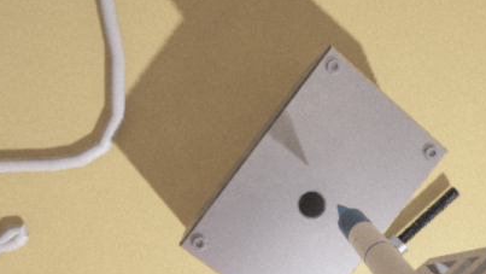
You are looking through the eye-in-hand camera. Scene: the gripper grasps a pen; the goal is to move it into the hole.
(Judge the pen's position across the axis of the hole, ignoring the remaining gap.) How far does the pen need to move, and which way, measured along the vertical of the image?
1 mm toward the bottom
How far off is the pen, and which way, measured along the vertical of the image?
1 mm toward the top
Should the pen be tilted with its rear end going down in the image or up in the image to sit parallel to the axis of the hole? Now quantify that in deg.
13° up
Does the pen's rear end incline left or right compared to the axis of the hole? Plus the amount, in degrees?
3° right
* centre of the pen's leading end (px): [338, 205]
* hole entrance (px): [311, 204]
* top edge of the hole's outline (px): [311, 191]
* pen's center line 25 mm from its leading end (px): [359, 231]
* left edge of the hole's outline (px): [298, 204]
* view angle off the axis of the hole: 11°
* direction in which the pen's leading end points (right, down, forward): [-0.19, -0.41, 0.89]
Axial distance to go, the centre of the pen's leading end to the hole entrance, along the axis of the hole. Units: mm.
Unclear from nearly end-on: about 5 to 25 mm. A side view would settle it.
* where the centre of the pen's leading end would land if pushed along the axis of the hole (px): [329, 201]
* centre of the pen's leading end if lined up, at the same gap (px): [318, 208]
